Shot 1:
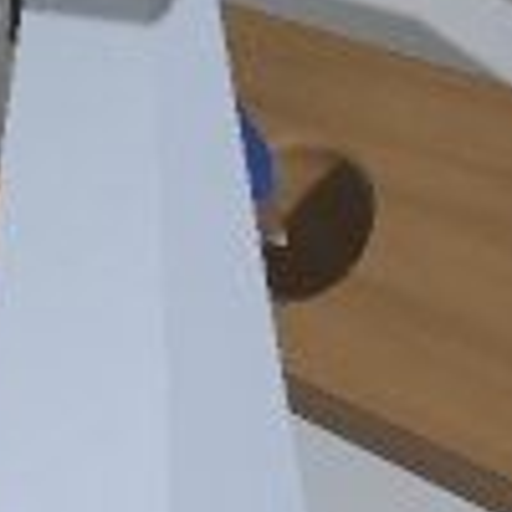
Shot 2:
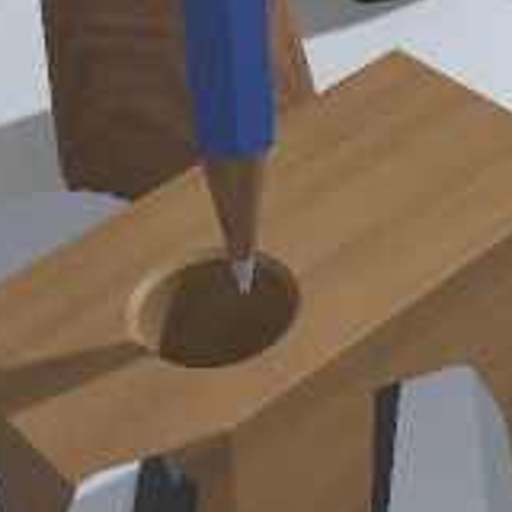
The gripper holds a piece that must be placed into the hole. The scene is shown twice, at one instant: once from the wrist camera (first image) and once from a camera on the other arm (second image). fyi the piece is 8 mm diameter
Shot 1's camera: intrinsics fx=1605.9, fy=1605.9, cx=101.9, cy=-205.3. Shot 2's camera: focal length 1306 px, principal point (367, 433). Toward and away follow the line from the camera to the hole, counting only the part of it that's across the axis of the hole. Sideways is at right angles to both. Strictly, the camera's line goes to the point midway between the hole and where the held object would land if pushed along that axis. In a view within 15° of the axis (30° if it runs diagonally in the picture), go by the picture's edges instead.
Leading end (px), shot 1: (282, 242)
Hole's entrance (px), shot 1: (292, 215)
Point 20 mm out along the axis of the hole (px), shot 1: (202, 137)
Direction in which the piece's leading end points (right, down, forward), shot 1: [0.35, 0.57, 0.75]
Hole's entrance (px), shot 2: (213, 304)
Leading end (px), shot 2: (244, 290)
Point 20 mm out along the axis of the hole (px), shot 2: (177, 143)
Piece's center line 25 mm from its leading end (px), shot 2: (226, 49)
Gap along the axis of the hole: 3 mm
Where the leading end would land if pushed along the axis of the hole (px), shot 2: (248, 311)
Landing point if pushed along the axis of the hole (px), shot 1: (294, 252)
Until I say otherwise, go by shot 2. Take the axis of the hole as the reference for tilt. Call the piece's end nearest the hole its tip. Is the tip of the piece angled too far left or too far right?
Too far left
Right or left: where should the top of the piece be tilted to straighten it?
left
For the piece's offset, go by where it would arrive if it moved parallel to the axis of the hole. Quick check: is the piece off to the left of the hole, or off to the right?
It's off to the right.
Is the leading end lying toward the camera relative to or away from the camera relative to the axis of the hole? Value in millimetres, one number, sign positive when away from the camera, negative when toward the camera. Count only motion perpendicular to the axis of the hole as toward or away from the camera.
-2
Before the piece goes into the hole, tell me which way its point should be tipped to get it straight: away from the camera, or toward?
Away
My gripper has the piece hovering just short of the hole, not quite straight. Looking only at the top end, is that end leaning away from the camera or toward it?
Away from the camera.
